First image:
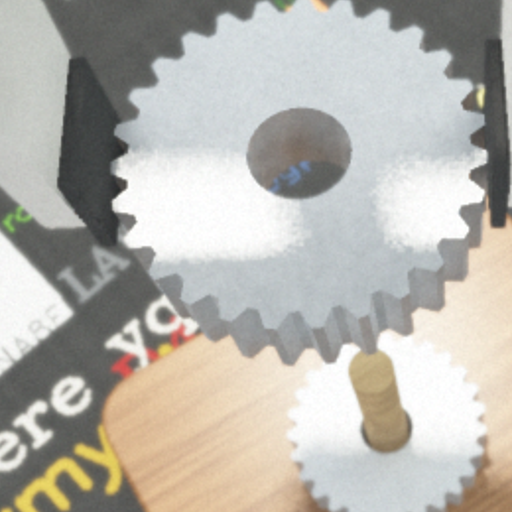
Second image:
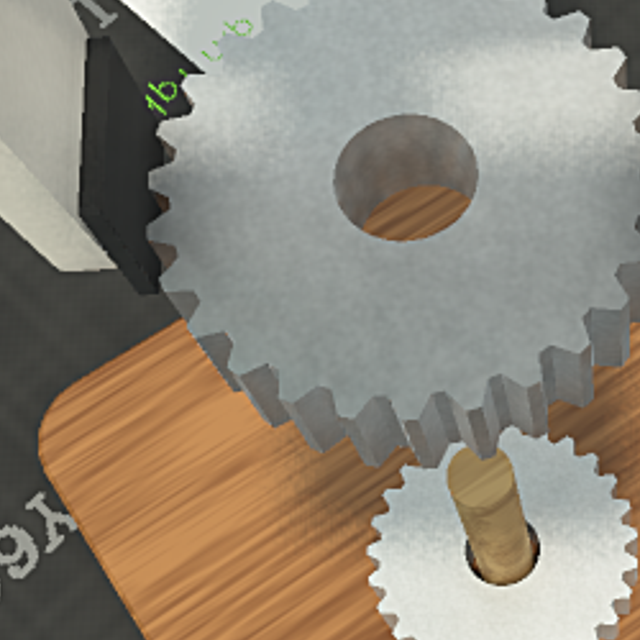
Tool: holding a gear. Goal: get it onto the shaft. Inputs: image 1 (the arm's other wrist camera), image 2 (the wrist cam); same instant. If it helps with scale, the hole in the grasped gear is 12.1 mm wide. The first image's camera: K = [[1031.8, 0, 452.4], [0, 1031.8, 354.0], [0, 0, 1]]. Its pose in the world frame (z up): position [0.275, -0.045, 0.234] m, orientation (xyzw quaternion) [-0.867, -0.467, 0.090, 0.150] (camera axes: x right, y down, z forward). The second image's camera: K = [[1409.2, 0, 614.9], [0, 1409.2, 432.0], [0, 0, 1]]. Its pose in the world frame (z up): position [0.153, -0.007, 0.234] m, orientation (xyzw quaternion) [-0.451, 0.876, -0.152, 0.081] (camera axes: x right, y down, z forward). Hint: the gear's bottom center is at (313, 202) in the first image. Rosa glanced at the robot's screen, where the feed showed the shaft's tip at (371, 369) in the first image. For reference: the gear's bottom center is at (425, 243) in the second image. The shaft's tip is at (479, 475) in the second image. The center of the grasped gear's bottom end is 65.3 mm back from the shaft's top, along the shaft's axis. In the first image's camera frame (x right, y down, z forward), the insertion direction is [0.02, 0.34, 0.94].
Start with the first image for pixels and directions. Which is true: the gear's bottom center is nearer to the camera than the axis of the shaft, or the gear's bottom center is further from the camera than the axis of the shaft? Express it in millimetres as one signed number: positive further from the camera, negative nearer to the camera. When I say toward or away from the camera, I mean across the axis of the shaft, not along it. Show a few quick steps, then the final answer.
The first image: bottom at (313, 202), shaft at (371, 369)
The second image: bottom at (425, 243), shaft at (479, 475)
Let g be the gap along the axis, d the offset away from the first image's camera, and s the offset to the right in the first image
s ≈ -1.4 mm
In the first image it looks 22.0 mm out along the axis: 0.34 g + 0.94 d + 0.01 s = 22.0
In the second image it looks 21.6 mm out along the axis: 0.33 g - 0.95 d - 0.02 s = 21.6
Solving: g = 65.1 mm, d = -0.1 mm
So: -0.1
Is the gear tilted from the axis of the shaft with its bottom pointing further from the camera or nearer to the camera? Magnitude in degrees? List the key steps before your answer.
If it were straight, the gear would be seen about 30° from end-on
It's seen about 29° from end-on
Its rear end leans 30 - 29 = 1° nearer to the camera, so its bottom points further from the camera
So: 1° further
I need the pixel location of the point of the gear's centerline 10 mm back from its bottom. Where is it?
(301, 161)
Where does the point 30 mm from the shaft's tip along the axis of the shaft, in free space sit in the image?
(353, 307)
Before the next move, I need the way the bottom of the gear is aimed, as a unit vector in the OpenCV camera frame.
[0.01, 0.34, 0.94]
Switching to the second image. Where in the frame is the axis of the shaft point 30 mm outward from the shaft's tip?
(454, 393)
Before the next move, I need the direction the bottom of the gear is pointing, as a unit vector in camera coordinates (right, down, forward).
[0.01, 0.34, 0.94]
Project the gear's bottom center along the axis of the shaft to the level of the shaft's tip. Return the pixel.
(489, 469)
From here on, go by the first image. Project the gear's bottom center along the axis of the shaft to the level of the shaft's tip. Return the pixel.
(364, 373)
